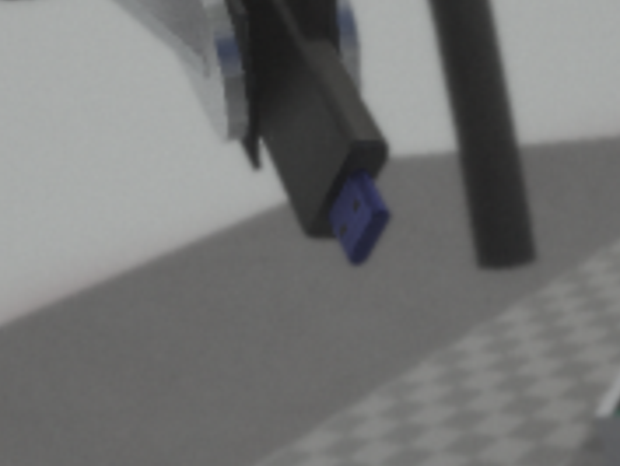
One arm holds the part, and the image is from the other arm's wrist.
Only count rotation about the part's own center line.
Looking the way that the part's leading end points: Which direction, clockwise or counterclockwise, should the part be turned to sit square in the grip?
Clockwise
